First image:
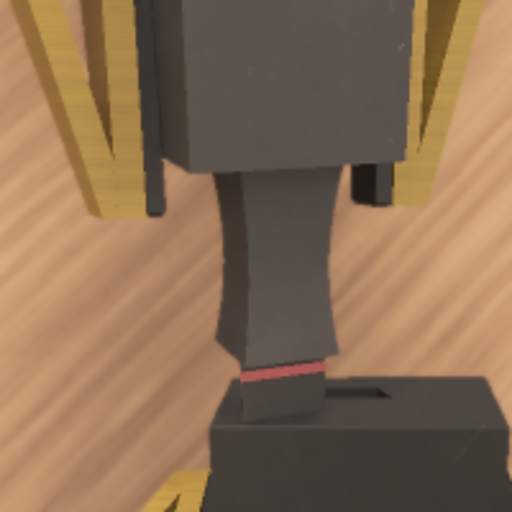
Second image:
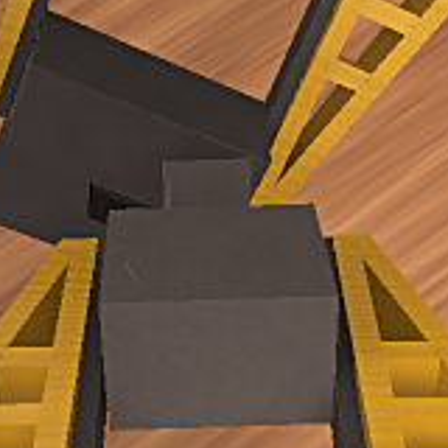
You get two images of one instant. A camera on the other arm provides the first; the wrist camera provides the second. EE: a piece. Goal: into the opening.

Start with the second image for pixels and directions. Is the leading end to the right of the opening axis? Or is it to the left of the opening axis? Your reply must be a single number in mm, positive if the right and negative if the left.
9.9

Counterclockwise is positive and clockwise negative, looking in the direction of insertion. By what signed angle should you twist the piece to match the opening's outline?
-26°

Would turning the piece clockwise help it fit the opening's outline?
Yes.

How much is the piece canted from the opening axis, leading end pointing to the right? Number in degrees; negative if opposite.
-1

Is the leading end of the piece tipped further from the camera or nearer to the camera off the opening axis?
Further

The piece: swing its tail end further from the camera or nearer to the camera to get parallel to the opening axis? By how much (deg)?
Further, 8°

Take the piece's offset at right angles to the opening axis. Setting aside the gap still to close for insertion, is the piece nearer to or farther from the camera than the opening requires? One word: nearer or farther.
nearer

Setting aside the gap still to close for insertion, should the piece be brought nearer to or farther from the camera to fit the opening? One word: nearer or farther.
farther

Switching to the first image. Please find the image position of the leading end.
(276, 409)

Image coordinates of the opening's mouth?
(346, 392)

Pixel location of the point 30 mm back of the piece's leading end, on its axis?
(274, 84)

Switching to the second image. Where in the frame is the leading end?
(205, 174)

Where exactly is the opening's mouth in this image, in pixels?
(121, 213)

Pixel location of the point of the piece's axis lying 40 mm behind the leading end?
(218, 344)

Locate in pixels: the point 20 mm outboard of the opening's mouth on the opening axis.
(111, 309)

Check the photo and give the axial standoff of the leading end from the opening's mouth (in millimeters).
0.5 mm

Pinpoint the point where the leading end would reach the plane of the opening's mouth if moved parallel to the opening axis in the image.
(205, 172)

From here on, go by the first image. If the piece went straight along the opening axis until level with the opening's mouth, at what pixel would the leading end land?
(276, 414)

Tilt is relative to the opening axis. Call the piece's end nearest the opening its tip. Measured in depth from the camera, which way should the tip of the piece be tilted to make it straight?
Toward the camera

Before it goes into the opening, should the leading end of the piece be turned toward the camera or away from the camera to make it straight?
toward
